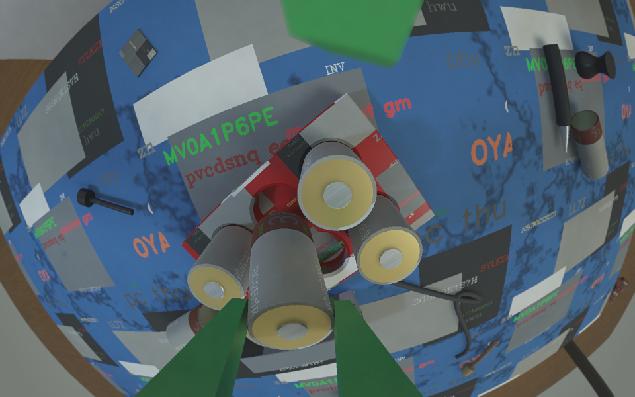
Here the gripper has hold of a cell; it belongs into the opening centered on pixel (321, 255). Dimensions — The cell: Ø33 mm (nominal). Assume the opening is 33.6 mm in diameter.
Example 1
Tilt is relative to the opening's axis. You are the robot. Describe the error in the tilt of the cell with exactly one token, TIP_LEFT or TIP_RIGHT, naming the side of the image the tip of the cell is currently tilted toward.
TIP_LEFT

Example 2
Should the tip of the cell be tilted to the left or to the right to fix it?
The tip should be tilted to the right.

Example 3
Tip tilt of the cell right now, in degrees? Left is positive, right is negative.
+10.3°

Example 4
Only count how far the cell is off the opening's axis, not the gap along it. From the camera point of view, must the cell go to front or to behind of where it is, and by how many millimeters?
To behind, 21.6 mm

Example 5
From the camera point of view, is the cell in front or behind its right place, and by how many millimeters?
In front, 21.6 mm

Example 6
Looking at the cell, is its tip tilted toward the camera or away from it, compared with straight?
toward

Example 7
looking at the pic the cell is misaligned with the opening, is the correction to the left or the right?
to the right

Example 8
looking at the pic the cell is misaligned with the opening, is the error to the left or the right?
to the left
